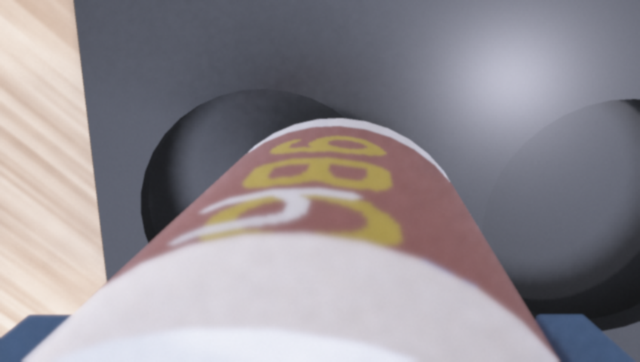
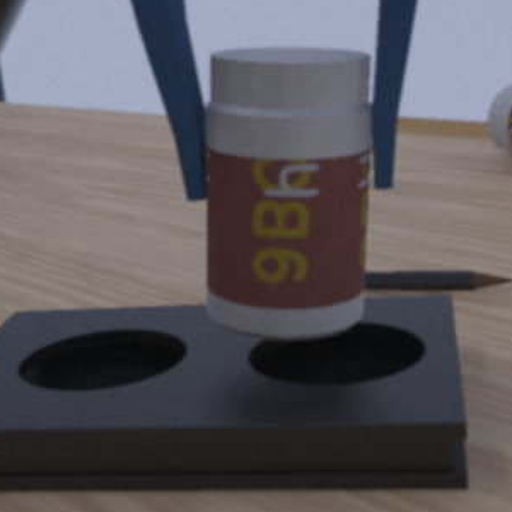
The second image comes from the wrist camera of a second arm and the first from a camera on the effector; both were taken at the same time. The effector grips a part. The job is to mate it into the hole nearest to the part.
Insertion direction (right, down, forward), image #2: [0.09, 0.94, 0.32]
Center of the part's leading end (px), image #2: [284, 314]
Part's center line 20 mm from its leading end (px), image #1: [329, 294]
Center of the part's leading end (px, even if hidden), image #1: [337, 239]
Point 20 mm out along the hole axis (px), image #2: [331, 289]
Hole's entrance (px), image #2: [335, 351]
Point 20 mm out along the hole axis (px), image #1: [253, 257]
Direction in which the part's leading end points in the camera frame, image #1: [0.10, -0.28, 0.95]
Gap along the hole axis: 0.0125 m
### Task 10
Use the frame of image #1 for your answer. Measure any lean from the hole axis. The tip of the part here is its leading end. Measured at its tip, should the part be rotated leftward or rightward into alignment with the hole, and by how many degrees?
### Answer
Leftward, 5.5°
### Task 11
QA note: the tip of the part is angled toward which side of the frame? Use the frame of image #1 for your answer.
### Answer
Right
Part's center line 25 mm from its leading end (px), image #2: [286, 235]
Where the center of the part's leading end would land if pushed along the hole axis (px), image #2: [287, 352]
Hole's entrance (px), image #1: [266, 216]
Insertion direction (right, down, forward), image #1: [0.00, -0.29, 0.96]
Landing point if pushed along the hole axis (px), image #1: [335, 216]
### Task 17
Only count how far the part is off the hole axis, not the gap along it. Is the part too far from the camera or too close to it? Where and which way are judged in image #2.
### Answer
Too far from the camera, by 1.3 mm.
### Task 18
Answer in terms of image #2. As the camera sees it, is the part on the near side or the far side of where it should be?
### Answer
the far side
